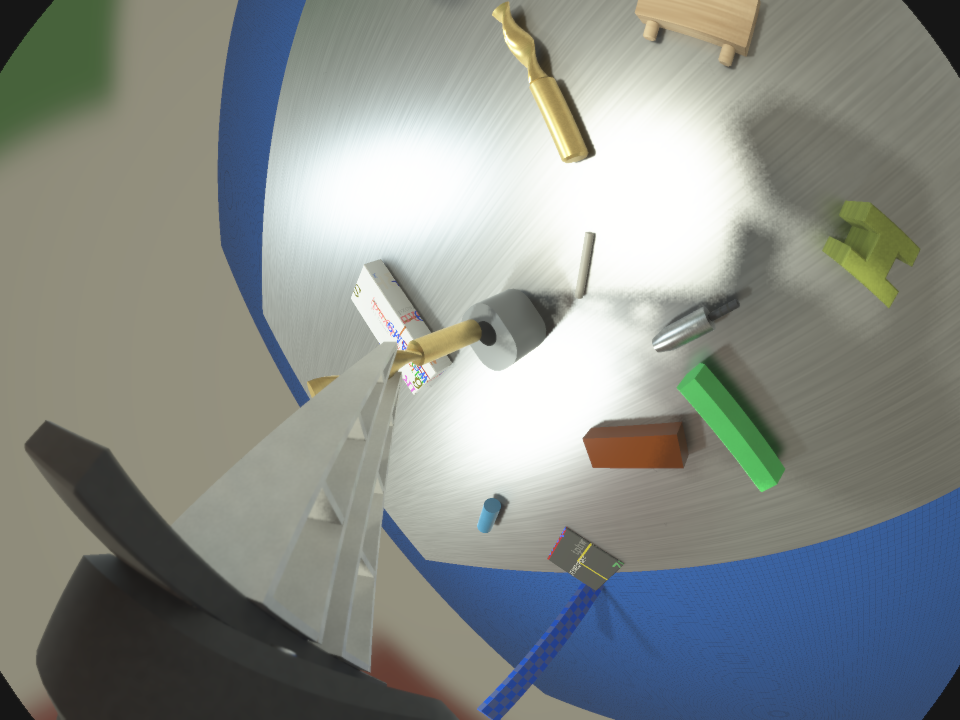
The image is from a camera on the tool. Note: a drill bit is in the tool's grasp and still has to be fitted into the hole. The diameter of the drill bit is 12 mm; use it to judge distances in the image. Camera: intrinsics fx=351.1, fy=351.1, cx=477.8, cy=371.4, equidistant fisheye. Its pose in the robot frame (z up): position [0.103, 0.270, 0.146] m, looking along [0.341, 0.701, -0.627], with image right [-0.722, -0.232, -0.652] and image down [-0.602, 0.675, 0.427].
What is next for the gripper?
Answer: Tilt the drill bit's tail end 4.5 deg toward the bottom of the picture and 3.3 deg away from the viewer, pivoting on its leading end. Move the drill bit 4 mm toward the bottom of the picture and 6 mm toward the viewer. Then push it straight in.
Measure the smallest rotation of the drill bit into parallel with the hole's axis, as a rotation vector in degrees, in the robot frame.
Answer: [-5, -2, 0]
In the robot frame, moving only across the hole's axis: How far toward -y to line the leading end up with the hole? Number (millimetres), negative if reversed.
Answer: 2
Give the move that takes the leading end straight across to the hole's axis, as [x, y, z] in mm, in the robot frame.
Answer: [-6.9, -2.4, 0.0]
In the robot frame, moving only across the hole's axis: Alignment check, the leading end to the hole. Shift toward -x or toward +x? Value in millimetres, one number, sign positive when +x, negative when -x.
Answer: -7
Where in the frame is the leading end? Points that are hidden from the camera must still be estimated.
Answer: [474, 330]
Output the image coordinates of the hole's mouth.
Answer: [486, 333]
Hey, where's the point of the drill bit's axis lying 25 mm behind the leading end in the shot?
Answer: [438, 344]
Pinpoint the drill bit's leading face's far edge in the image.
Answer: [468, 333]
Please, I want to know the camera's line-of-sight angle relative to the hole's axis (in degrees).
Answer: 46.9
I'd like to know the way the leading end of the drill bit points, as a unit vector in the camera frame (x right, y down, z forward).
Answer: [0.65, -0.34, 0.68]
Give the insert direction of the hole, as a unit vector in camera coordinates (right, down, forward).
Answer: [0.65, -0.43, 0.63]
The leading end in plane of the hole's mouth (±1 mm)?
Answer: yes
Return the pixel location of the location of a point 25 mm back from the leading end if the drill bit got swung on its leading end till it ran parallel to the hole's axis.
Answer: [438, 349]
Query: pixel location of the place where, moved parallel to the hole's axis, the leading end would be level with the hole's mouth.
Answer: [474, 329]
